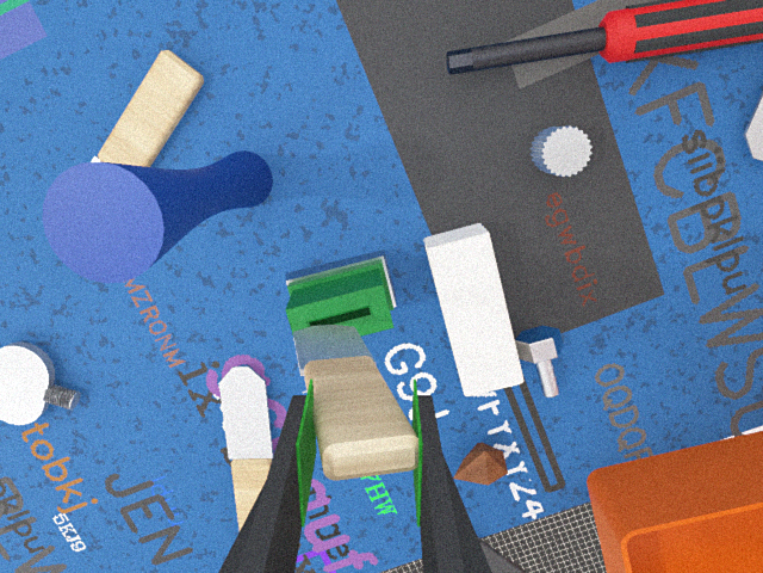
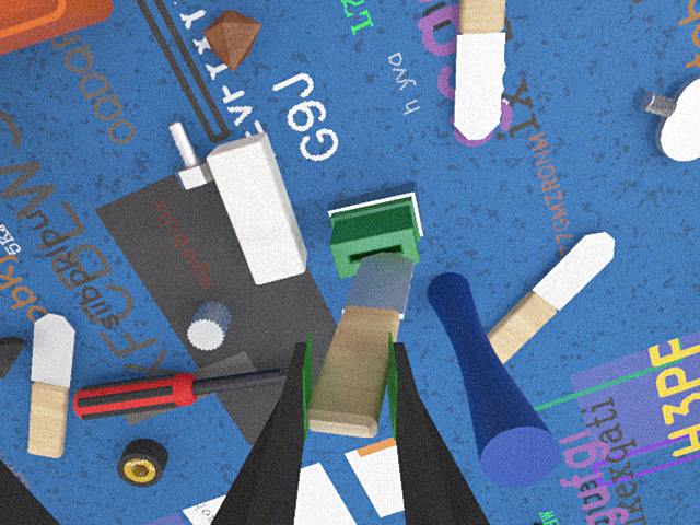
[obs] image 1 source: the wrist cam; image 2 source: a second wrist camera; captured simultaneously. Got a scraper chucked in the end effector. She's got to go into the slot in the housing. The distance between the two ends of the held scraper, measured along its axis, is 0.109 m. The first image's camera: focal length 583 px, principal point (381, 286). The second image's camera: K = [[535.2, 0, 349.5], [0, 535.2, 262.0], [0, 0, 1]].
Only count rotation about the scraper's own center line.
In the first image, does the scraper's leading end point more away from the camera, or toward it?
Away
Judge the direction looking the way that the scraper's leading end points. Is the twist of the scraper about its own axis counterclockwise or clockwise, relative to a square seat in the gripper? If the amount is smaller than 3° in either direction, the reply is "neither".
neither
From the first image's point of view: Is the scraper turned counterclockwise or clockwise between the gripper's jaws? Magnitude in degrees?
Counterclockwise, 2°
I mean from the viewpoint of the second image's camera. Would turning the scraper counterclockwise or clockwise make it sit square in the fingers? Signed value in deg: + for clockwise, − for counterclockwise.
2
